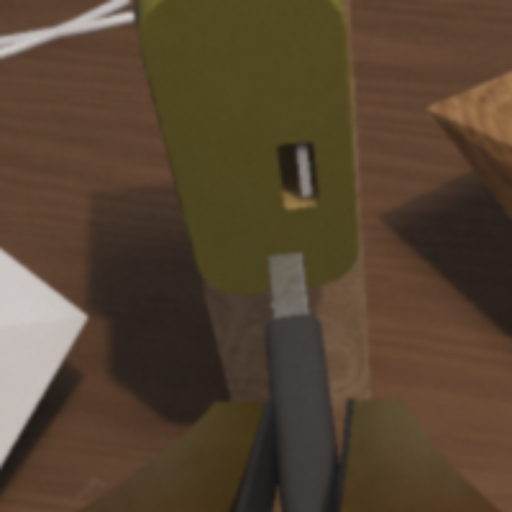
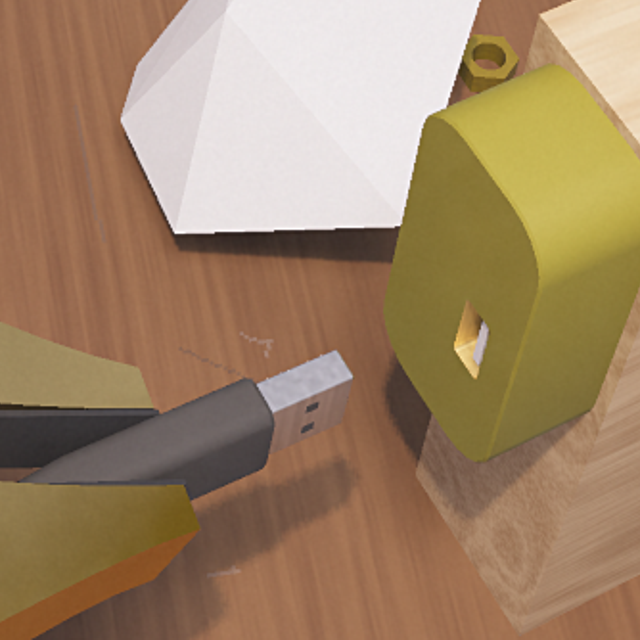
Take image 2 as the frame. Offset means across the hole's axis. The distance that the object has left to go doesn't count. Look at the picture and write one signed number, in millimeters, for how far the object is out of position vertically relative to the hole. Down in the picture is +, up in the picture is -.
-1.6 mm

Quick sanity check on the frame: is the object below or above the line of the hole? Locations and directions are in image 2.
Above

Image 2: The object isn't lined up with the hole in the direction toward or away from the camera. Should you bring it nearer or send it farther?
Nearer

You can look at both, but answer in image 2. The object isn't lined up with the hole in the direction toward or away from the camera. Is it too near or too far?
Too far

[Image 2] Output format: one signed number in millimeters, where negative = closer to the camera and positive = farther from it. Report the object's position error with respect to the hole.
5.0
